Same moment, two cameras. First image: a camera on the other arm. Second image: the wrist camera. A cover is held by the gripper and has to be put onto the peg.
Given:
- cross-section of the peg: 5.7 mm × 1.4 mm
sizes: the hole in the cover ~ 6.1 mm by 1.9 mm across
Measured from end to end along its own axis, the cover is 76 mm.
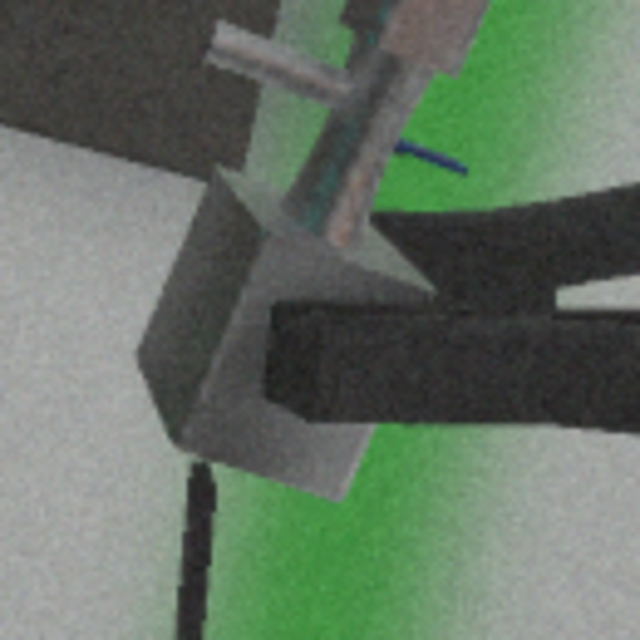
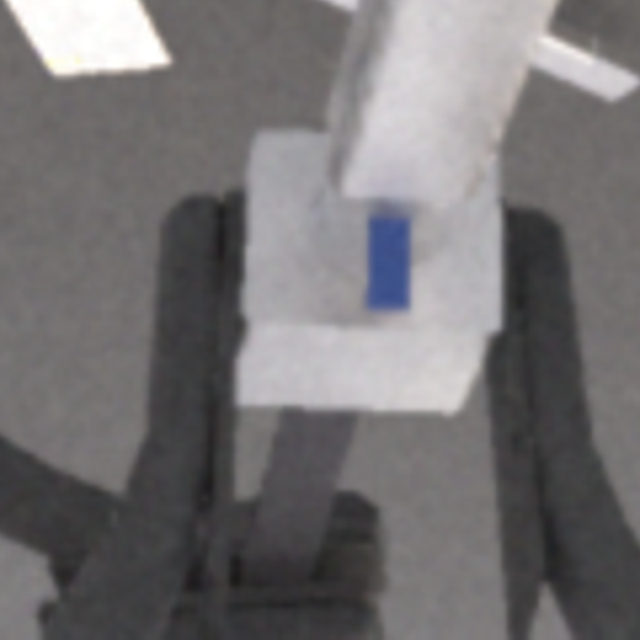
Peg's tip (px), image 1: (203, 474)
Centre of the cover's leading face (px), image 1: (232, 427)
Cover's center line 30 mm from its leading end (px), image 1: (401, 37)
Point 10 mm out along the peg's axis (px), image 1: (215, 337)
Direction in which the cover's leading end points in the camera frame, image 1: [-0.39, 0.92, 0.10]
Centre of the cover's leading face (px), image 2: (346, 315)
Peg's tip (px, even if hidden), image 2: (343, 328)
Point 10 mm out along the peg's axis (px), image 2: (369, 237)
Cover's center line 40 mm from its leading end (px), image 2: (431, 64)
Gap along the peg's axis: 3.7 mm
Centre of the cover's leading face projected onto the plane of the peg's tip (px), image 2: (336, 347)
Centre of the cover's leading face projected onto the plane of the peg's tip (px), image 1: (228, 477)

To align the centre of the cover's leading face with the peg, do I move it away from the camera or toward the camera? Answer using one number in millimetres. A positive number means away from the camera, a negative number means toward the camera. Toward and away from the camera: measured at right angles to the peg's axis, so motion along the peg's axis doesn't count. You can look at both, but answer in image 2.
1.8

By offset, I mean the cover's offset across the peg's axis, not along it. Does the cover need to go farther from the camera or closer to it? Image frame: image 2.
Farther from the camera, by 1.8 mm.

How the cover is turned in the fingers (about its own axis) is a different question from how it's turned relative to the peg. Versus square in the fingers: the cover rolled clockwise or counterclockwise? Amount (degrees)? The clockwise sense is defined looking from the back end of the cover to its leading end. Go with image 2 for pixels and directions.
Clockwise, 1°

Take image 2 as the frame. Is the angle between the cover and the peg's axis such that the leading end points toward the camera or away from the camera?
Away

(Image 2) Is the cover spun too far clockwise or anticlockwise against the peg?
anticlockwise

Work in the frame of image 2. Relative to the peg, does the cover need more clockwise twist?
Yes.
